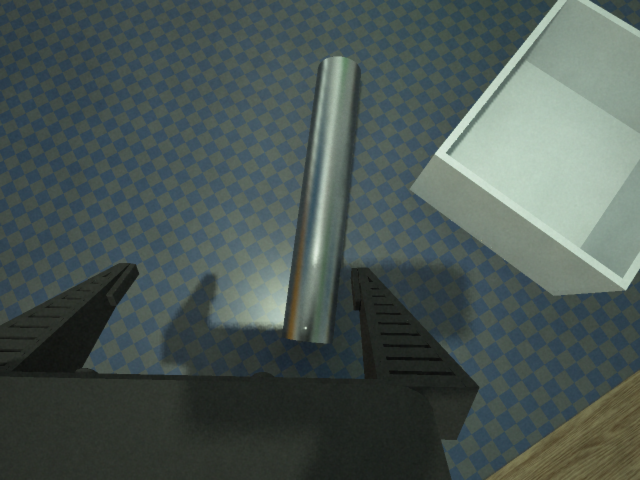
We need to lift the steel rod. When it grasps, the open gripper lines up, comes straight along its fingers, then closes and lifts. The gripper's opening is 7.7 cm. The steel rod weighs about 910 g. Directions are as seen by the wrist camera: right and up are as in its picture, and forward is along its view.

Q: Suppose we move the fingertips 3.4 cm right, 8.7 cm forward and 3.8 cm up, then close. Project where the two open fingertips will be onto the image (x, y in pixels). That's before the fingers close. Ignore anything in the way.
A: [267, 195] and [393, 197]

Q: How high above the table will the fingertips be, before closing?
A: 1.7 cm

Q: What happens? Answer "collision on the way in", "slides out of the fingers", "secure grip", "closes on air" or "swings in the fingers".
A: secure grip

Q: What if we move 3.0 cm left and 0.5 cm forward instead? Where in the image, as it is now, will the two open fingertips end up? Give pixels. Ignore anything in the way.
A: [66, 267] and [270, 271]

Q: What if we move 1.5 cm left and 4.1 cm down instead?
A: [96, 382] and [308, 387]

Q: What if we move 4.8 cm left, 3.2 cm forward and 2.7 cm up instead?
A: [69, 203] and [239, 206]

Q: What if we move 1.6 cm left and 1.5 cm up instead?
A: [93, 226] and [306, 230]

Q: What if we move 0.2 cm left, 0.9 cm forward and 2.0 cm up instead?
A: [145, 215] and [344, 219]

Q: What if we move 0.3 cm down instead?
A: [138, 277] and [351, 281]

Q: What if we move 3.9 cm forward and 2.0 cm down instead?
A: [180, 303] and [342, 306]

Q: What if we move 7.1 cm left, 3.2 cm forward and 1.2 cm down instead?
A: [19, 288] and [187, 292]
